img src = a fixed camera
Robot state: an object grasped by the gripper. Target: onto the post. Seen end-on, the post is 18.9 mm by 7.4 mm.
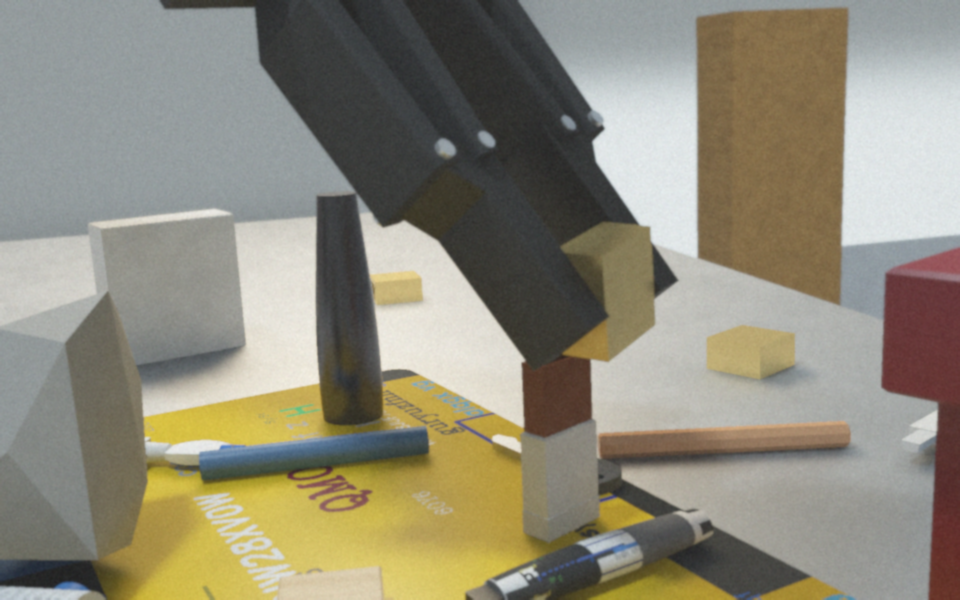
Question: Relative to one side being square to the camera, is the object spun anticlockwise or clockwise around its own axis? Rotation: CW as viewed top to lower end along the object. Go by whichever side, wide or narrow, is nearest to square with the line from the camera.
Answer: Clockwise

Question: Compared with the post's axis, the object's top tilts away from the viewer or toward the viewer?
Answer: Toward

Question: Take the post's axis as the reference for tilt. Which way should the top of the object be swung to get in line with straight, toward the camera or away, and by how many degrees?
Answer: Away from the camera, 8°

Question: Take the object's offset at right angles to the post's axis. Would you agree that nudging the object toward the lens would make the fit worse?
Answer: Yes

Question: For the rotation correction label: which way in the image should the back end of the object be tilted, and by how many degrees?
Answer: Right, 3°

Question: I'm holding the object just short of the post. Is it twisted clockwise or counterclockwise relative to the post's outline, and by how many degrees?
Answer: Counterclockwise, 10 degrees.

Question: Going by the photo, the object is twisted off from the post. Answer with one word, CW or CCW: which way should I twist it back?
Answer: CW
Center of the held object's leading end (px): (609, 340)
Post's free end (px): (556, 356)
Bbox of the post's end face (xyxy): [521, 346, 590, 367]
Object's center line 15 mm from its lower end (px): (605, 282)
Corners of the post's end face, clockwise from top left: (521, 362), (569, 346), (590, 350), (542, 367)
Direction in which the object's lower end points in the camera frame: [0.10, 0.94, 0.34]
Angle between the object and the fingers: 40°
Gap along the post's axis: 7.1 mm
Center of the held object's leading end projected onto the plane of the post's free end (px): (609, 368)
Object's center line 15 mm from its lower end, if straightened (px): (608, 280)
